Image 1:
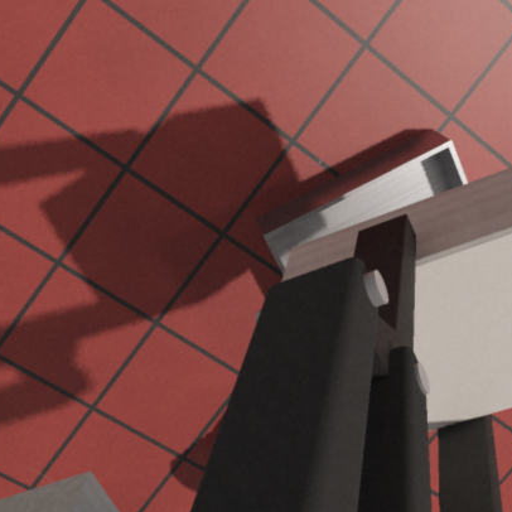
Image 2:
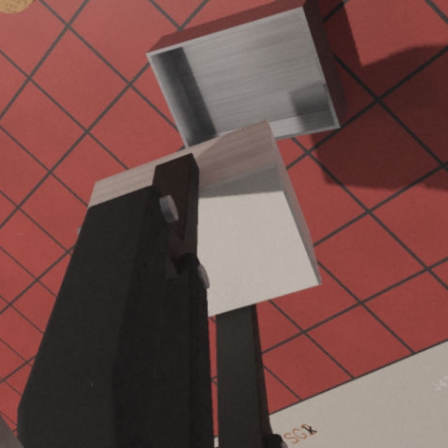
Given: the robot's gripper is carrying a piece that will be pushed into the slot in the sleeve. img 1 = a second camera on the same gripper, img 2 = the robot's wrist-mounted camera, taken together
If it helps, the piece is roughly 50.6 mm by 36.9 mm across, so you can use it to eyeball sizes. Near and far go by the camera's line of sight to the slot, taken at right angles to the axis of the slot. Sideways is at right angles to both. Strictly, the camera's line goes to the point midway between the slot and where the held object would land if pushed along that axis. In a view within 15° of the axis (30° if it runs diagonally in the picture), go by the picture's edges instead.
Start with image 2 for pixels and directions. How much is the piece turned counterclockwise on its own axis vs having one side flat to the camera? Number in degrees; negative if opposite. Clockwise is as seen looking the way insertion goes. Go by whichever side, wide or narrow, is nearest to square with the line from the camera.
21.8
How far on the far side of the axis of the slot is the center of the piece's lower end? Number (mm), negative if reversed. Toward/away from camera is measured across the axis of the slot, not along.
8.8
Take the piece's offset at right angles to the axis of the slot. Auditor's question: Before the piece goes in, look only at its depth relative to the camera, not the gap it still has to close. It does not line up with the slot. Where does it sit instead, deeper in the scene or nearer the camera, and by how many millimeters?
Deeper in the scene, 8.8 mm
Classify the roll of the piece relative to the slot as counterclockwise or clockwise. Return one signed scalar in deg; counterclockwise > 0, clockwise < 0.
0.6
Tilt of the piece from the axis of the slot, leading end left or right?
left
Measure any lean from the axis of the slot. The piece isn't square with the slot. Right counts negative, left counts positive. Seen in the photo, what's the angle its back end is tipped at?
-13.1°
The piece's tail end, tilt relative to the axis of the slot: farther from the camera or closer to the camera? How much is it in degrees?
14.7 deg closer
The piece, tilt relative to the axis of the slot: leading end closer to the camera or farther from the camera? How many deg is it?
14.7 deg farther
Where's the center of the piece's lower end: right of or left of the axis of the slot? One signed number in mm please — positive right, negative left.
8.8
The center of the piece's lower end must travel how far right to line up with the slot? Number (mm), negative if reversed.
-8.8
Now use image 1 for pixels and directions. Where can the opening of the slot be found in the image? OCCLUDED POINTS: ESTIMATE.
(386, 254)
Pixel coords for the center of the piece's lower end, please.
(433, 278)
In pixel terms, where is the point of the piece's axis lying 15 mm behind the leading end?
(434, 314)
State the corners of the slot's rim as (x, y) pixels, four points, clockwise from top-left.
(269, 237), (448, 146), (496, 269), (328, 355)
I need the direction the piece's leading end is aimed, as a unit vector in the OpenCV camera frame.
[0.10, -0.50, 0.86]
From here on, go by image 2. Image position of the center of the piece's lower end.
(202, 205)
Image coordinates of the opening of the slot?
(240, 89)
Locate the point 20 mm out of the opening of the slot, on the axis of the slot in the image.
(221, 117)
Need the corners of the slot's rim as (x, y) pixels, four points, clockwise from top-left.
(150, 55), (299, 11), (335, 125), (191, 153)
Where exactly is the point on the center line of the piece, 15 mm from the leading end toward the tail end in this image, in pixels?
(202, 231)
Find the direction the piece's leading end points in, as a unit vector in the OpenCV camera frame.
[0.10, -0.50, 0.86]
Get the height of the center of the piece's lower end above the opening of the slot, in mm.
50.4
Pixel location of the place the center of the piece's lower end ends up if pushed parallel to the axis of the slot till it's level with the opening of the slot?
(250, 122)
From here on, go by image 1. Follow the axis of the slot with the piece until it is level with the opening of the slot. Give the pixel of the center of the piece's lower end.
(371, 213)
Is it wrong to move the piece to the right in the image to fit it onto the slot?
No
